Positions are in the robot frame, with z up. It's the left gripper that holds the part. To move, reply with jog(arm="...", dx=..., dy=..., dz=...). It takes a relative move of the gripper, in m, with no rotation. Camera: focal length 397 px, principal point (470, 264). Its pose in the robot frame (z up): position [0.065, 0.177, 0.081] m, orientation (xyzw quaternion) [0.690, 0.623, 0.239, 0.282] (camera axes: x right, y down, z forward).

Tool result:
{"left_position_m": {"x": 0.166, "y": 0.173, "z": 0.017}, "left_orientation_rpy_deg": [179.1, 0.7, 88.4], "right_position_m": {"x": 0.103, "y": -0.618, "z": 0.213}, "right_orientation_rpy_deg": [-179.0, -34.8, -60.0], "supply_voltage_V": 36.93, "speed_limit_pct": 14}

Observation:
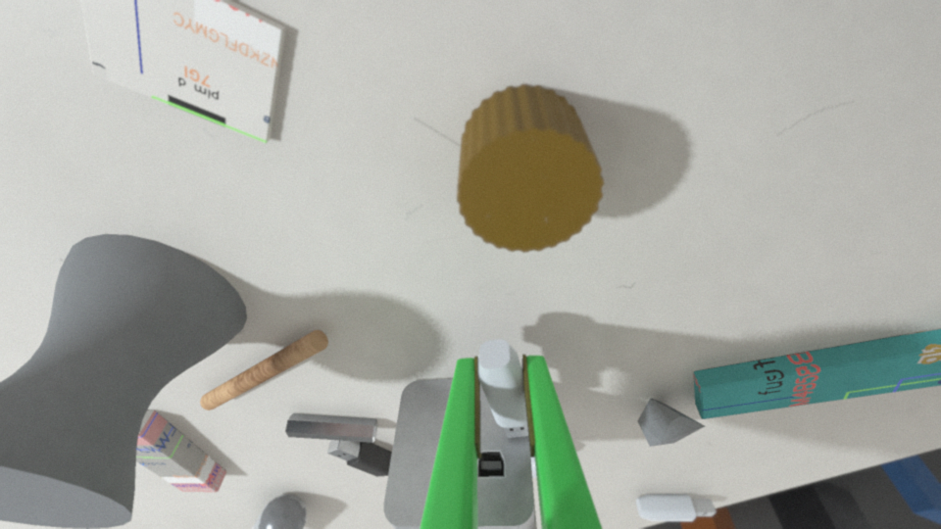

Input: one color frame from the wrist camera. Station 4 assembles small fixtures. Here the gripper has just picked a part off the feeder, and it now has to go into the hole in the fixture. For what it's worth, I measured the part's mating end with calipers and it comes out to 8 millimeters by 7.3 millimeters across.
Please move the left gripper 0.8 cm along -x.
jog(arm="left", dx=-0.008, dy=0.000, dz=0.000)
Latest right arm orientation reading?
[-179.0, -34.8, -60.0]
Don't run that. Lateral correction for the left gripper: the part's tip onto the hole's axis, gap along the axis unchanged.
jog(arm="left", dx=0.000, dy=-0.010, dz=0.011)
